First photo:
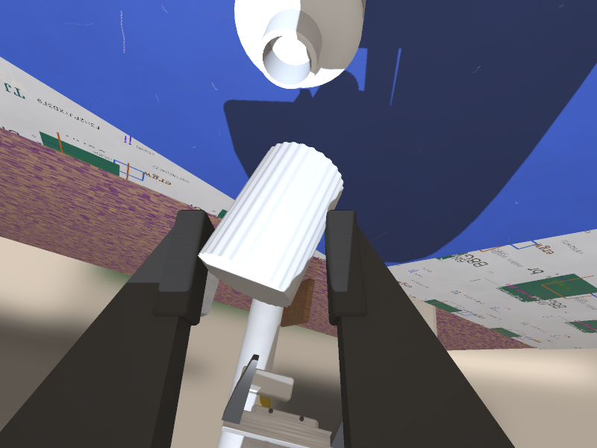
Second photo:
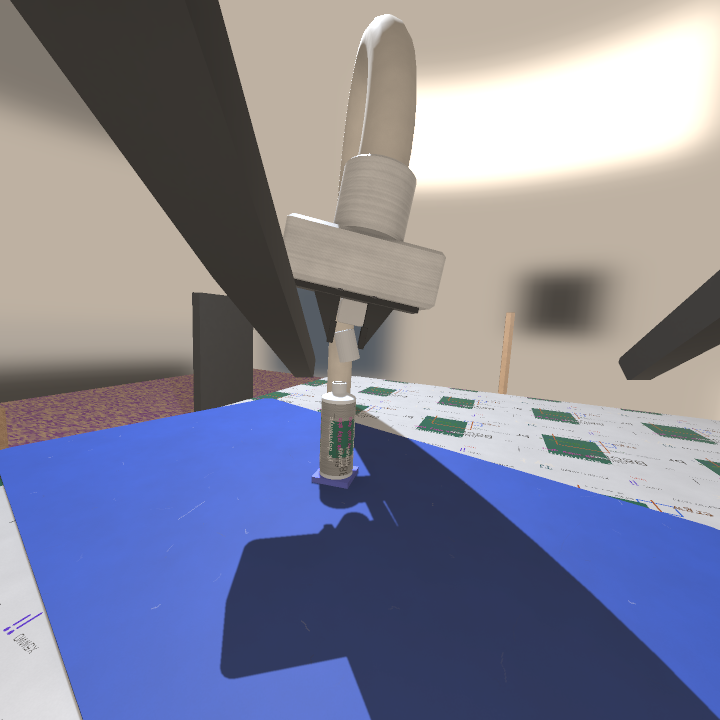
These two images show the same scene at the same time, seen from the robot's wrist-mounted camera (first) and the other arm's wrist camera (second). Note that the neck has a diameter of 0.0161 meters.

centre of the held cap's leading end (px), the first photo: (303, 175)
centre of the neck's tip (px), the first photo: (286, 62)
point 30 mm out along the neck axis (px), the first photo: (260, 143)
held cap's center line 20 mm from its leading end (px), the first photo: (267, 239)
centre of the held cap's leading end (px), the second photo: (349, 360)
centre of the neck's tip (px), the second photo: (339, 382)
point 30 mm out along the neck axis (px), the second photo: (340, 354)
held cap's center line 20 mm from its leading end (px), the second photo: (345, 341)
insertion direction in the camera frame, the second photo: [-0.05, 0.99, 0.12]
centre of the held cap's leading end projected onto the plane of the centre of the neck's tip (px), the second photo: (348, 385)
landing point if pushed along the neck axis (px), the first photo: (317, 107)
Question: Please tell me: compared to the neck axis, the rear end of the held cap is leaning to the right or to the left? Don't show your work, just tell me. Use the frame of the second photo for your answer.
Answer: left
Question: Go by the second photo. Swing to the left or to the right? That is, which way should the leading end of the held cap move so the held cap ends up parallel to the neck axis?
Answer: left
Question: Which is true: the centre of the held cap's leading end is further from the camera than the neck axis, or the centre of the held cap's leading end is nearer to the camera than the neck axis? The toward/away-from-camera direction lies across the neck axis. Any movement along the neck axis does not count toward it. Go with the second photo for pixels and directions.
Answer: nearer
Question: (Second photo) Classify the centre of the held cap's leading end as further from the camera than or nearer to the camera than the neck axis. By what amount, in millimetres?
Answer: 12.1 mm nearer
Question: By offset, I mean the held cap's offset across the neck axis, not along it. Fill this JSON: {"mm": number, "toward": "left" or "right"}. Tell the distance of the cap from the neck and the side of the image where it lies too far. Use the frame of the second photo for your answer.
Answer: {"mm": 9.9, "toward": "right"}
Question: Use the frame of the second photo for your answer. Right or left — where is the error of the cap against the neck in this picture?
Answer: Right
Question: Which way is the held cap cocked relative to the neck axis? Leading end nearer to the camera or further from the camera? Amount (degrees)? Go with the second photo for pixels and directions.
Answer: 0.8° further
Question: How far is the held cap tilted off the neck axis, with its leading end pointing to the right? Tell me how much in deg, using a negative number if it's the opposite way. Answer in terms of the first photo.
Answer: 14.1
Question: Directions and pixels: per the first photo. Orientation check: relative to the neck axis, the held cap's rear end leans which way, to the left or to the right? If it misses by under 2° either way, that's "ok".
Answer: left
